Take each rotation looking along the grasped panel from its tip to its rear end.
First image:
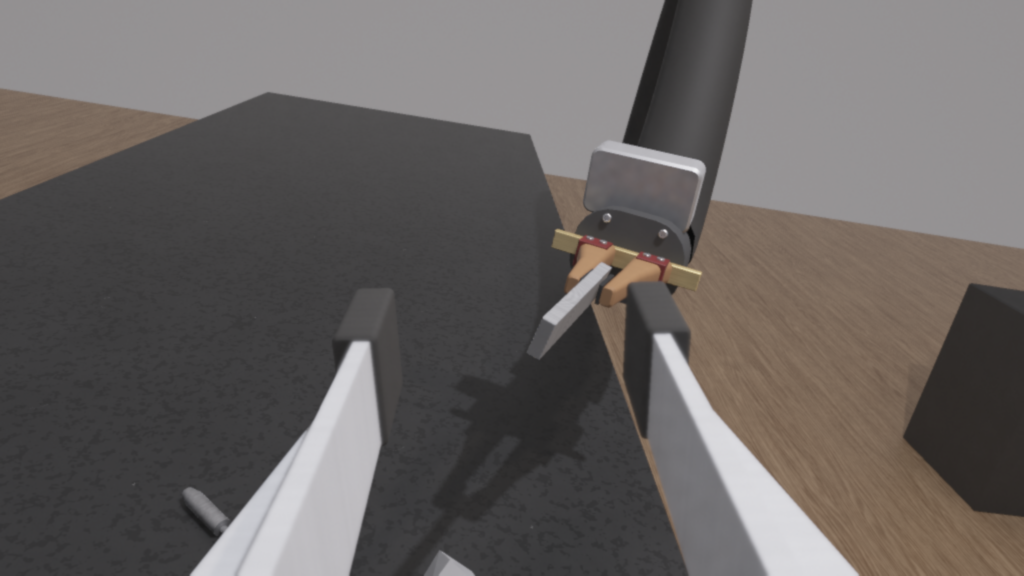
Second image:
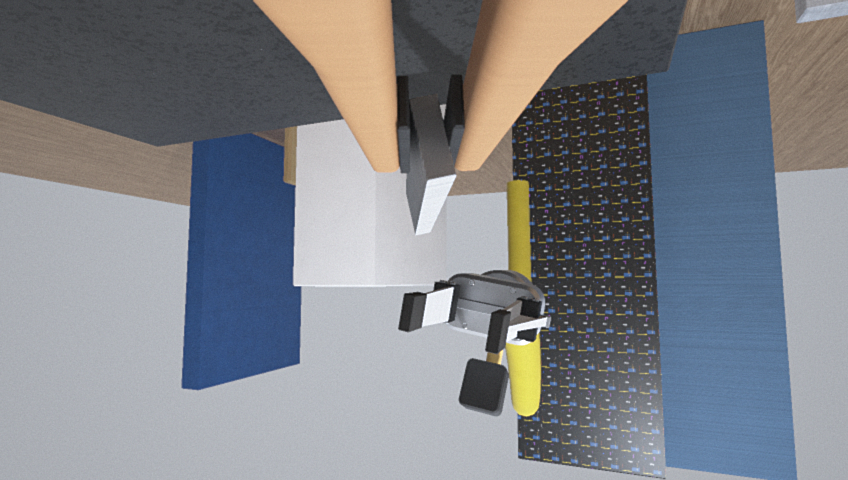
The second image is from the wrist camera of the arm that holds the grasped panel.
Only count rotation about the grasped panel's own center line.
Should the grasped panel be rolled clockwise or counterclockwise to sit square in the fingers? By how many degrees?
counterclockwise, 11°

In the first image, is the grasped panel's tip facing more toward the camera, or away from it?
toward
